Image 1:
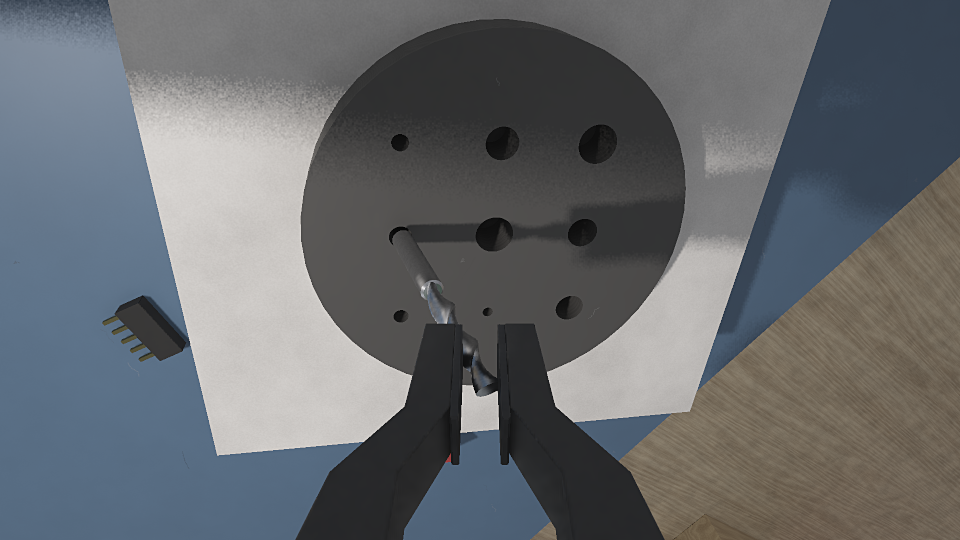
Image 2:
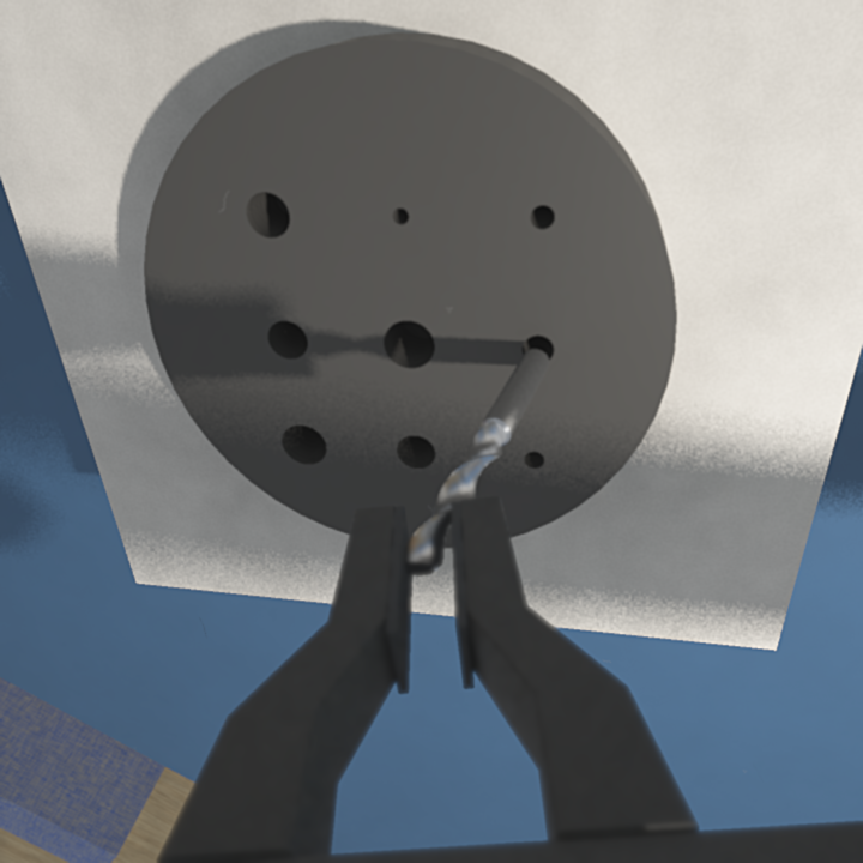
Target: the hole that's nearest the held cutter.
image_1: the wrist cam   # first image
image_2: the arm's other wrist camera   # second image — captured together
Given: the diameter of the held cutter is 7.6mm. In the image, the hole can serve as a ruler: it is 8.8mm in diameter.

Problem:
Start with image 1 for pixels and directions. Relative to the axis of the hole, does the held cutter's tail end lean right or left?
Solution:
right
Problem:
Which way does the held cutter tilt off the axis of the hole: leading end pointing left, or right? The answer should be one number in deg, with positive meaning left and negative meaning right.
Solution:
11
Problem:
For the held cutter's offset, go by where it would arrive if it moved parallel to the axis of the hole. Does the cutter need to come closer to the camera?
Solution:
No.
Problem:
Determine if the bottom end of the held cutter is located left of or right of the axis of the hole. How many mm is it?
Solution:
right, 0.4 mm
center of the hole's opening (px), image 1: [400, 237]
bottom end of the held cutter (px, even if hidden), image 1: [401, 238]
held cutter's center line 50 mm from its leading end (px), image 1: [443, 310]
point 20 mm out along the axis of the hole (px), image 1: [404, 262]
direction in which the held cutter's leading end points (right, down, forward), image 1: [-0.36, -0.47, 0.80]
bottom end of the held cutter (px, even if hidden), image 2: [536, 360]
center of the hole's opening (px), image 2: [538, 349]
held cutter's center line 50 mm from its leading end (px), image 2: [479, 459]
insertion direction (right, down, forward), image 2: [0.18, -0.52, 0.84]
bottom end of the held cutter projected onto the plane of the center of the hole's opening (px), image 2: [537, 354]
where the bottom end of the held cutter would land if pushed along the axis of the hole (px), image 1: [401, 233]
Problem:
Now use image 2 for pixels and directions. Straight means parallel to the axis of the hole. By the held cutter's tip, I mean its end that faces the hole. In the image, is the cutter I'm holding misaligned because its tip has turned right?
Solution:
Yes
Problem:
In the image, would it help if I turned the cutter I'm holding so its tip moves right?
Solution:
No
